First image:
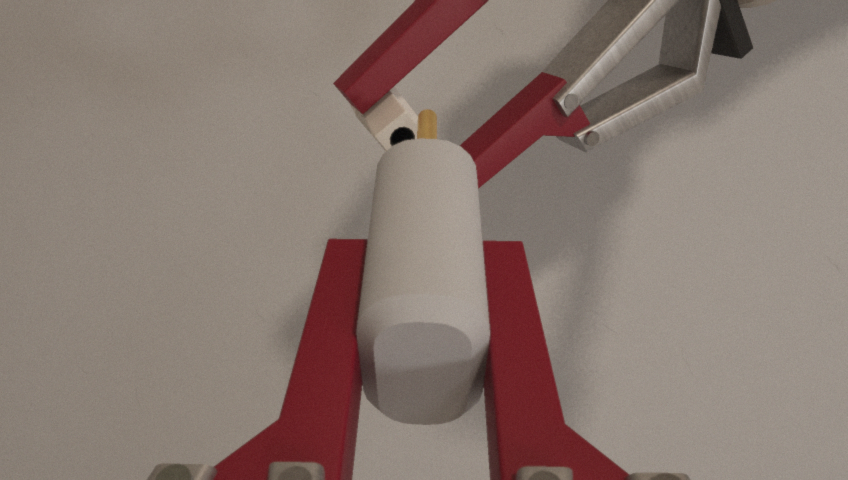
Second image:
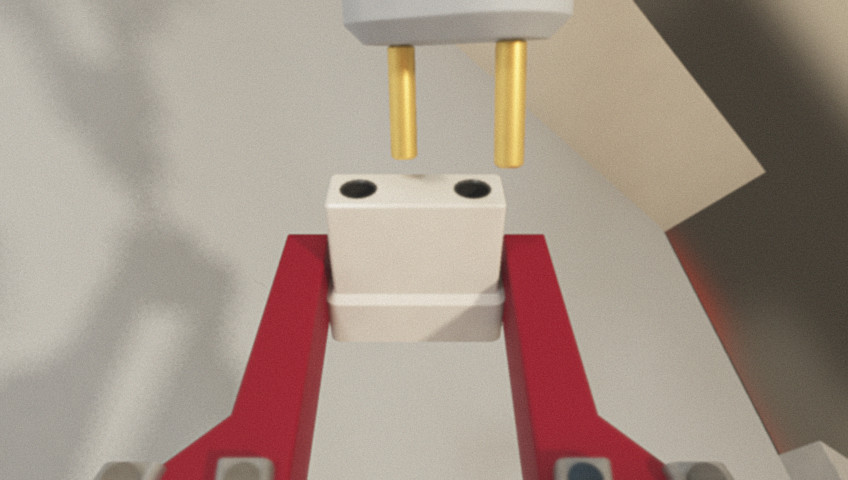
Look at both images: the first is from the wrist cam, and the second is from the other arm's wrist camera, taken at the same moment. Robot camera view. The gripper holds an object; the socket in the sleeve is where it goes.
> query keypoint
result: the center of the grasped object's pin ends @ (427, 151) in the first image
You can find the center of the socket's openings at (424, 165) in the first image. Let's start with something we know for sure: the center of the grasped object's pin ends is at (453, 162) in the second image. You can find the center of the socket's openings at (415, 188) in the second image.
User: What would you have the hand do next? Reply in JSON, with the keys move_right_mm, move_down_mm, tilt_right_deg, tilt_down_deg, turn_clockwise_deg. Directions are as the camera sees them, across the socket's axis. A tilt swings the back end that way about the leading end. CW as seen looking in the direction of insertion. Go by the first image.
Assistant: {"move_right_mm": 1.1, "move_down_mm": 6.6, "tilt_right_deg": 16, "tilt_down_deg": -13, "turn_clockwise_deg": -34}
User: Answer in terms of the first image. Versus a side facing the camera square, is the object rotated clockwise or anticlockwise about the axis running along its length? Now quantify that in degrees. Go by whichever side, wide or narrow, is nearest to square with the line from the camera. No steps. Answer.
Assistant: 1° anticlockwise
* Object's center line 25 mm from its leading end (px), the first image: (425, 219)
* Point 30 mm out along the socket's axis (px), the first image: (461, 219)
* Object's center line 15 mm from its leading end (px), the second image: (452, 62)
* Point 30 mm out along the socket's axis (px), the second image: (414, 0)
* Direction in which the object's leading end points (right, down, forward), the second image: [0.02, 0.96, 0.27]
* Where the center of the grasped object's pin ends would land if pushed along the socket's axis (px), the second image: (452, 198)
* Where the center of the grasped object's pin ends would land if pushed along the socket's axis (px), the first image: (420, 141)
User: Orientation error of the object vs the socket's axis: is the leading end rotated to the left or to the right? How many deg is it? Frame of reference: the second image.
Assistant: 2° right
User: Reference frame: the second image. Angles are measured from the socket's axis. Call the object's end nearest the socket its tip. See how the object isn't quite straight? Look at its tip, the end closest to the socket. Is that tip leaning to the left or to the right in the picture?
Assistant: Right
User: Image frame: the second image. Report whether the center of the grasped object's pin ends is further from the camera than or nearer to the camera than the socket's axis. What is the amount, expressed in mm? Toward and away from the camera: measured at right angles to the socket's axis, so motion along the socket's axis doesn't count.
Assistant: 3 mm nearer
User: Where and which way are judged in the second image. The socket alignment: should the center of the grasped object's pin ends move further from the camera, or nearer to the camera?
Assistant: Further
